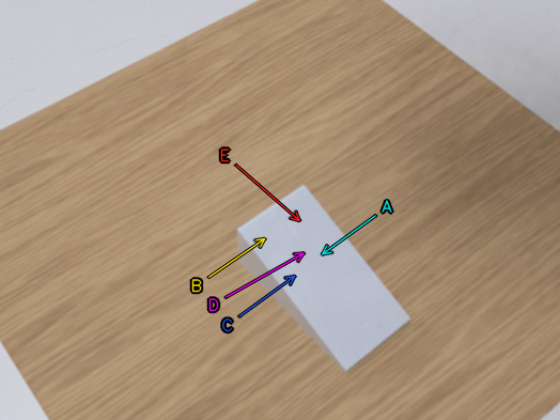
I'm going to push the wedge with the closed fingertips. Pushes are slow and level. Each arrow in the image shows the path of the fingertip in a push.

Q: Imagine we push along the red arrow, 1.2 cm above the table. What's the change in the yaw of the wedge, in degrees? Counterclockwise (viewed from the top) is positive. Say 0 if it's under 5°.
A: -12
